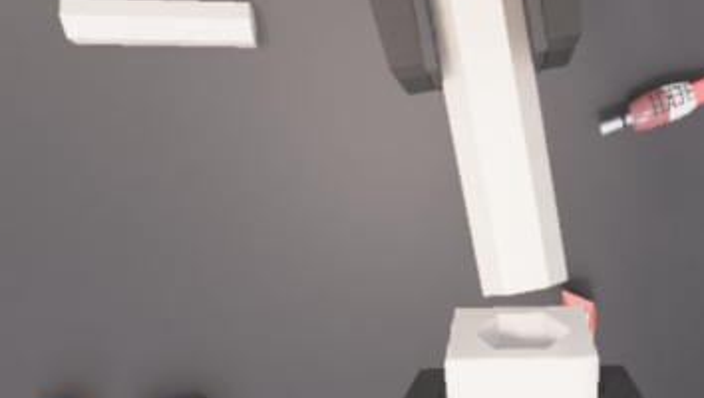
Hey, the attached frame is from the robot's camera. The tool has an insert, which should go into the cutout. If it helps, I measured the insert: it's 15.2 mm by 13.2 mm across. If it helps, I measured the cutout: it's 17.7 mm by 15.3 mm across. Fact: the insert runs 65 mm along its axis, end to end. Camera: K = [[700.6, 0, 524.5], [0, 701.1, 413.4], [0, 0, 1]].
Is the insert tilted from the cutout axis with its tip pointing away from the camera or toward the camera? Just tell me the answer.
Toward
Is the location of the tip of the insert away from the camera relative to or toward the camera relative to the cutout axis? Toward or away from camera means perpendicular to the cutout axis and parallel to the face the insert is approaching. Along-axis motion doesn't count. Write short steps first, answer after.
Tip at (525, 287), cutout at (521, 330)
Gap along the axis ≈ 10.4 mm
Pushed straight in, it lands at (526, 340)
Its miss has a component of 9.6 px toward the camera
Scale that way ≈ 2.18 px/mm
Offset = 9.6 / 2.18 = 4.4 mm
Answer: Toward
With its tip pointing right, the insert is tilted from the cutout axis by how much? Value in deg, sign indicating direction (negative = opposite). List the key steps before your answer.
Tip at (525, 287)
30 mm back along its center line: (494, 109)
If it were straight, that would be at (523, 105)
The difference has a component of 29.7 px left
At about 6.14 px/mm, that's 29.7 / 6.14 = 4.8 mm
Its back end leans asin(4.8 / 30) = 9° that way, so its tip points right
Answer: 9
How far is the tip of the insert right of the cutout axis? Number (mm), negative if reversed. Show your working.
Tip at (525, 287), cutout at (521, 330)
Gap along the axis ≈ 10.4 mm
Pushed straight in, it lands at (526, 340)
Its miss has a component of 5.1 px right
Scale that way ≈ 5.27 px/mm
Offset = 5.1 / 5.27 = 1.0 mm
Answer: 1.0
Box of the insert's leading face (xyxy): [486, 279, 565, 295]
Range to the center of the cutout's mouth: 13.6 cm
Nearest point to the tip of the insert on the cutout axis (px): (520, 279)
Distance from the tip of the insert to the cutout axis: 4.5 mm
